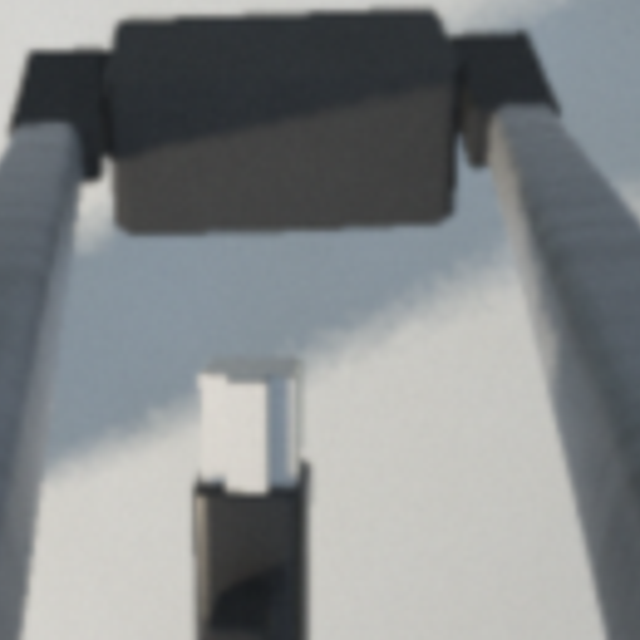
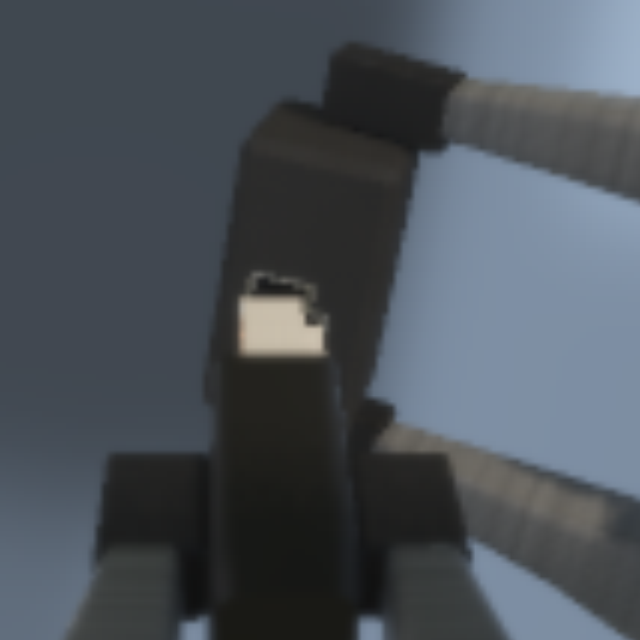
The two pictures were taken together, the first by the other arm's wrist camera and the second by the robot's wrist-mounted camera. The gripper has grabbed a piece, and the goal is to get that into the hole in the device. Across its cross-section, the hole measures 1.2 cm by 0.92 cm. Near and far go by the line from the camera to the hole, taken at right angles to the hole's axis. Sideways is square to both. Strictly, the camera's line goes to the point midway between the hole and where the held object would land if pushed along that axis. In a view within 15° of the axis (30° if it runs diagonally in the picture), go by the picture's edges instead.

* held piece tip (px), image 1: (251, 365)
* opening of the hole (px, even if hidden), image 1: (319, 187)
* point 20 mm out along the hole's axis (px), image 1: (318, 328)
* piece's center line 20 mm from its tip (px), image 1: (253, 508)
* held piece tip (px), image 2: (270, 346)
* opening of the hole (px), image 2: (274, 326)
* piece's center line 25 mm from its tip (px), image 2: (276, 463)
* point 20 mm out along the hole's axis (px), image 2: (233, 394)
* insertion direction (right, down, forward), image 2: [0.33, -0.40, 0.85]
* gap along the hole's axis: 22.7 mm
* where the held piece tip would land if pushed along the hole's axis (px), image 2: (314, 271)
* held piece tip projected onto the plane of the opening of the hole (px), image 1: (247, 204)

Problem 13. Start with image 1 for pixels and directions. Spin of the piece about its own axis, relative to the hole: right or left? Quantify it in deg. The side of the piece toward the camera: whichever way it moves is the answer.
left, 9°

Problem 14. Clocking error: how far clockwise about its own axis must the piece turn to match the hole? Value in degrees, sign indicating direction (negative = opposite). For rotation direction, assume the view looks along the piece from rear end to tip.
9

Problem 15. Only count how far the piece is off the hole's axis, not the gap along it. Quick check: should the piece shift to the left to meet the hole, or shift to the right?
It should shift to the right.

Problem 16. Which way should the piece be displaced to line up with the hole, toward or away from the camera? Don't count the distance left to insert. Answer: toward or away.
away

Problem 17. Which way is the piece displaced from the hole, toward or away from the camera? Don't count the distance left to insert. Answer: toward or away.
toward

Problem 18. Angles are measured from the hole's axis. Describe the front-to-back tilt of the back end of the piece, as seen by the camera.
Leaning toward the camera

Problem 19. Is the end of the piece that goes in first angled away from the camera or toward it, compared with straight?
away

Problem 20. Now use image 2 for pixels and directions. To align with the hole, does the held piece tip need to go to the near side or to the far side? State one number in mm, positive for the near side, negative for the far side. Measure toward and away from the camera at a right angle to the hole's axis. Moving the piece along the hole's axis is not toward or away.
-9.2

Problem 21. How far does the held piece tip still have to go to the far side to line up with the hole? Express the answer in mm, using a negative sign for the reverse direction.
9.2
